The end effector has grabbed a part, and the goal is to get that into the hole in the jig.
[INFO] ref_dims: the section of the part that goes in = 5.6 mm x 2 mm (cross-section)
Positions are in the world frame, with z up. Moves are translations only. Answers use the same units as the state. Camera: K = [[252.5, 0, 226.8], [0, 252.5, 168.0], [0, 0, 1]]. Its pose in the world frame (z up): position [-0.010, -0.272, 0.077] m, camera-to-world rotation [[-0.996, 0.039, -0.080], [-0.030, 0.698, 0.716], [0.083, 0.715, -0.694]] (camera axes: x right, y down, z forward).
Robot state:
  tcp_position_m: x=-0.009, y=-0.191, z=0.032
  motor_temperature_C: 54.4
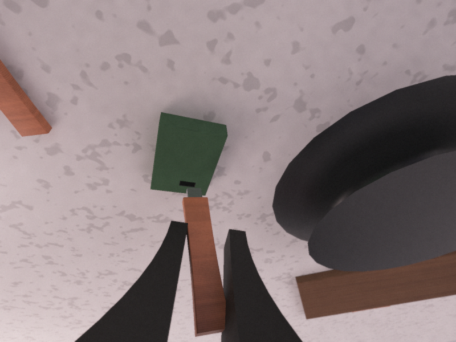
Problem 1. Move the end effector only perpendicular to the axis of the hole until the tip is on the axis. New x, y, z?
x=-0.006, y=-0.188, z=0.032
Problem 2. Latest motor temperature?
54.4 C
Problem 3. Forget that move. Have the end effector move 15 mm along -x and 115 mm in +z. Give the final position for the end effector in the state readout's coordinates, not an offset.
x=-0.024, y=-0.191, z=0.147
